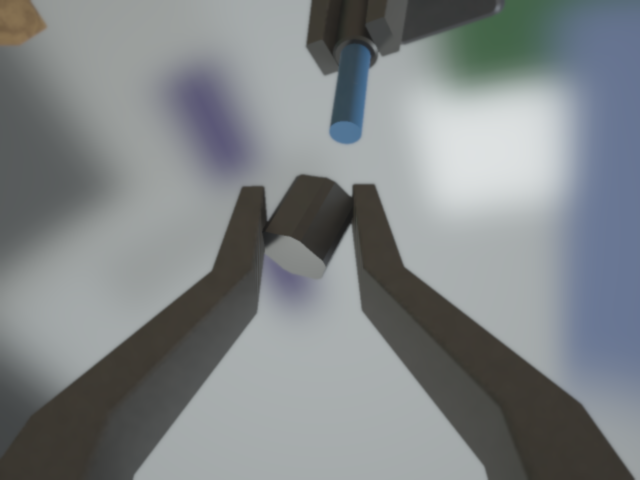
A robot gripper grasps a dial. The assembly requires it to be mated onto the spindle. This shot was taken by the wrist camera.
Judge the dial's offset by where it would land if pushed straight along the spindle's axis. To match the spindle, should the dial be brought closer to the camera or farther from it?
Closer
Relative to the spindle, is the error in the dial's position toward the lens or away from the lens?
Away from the lens
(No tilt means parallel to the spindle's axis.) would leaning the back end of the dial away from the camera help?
no
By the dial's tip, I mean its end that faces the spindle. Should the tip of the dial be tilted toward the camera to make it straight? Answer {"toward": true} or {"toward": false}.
{"toward": false}
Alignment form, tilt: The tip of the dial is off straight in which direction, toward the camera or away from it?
The tip is off straight by 2° toward the camera.
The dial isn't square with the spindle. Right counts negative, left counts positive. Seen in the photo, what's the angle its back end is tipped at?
19°
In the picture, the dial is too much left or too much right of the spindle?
Too much left
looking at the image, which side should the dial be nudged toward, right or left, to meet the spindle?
right
